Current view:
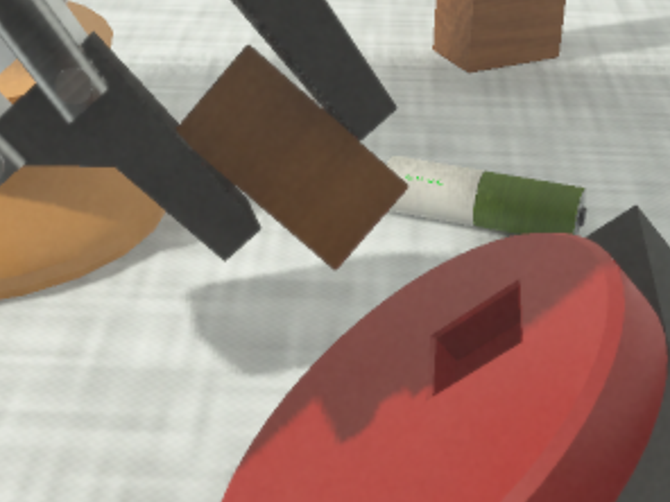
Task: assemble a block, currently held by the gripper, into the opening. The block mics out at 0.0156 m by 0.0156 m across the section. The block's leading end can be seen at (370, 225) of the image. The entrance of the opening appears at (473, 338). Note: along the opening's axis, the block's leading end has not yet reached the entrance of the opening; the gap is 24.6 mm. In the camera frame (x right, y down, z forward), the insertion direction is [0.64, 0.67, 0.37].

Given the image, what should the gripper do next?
Swing the block's rear end 6° right and 14° towards the camera, pivoting on its tip. Twist it 22° clockwise, as seen from its rear end. Then guide it straight in.
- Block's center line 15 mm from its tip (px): (291, 155)
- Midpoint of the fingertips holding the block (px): (300, 171)
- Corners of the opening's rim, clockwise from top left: (433, 335), (516, 282), (518, 341), (429, 396)
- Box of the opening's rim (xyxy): [429, 282, 518, 396]
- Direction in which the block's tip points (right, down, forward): [0.75, 0.65, 0.13]
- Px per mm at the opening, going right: 6.6
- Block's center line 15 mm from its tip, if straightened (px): (301, 149)
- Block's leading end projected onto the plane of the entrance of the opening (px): (474, 338)
